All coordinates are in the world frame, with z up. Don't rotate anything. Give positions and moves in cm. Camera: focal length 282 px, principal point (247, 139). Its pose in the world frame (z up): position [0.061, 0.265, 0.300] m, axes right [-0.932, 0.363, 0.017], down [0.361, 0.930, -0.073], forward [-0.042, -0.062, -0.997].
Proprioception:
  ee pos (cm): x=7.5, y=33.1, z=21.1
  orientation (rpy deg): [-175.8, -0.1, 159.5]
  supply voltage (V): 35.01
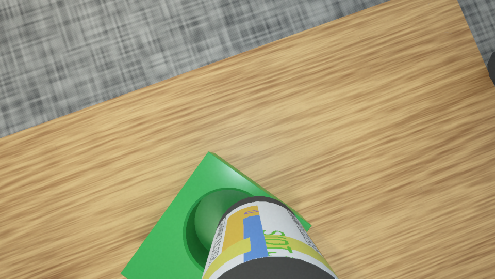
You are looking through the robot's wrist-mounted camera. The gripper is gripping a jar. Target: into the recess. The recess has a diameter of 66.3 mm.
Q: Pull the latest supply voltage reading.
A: 35.01 V
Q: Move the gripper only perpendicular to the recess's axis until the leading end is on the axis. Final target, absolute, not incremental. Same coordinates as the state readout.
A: x=9.6, y=32.1, z=21.1
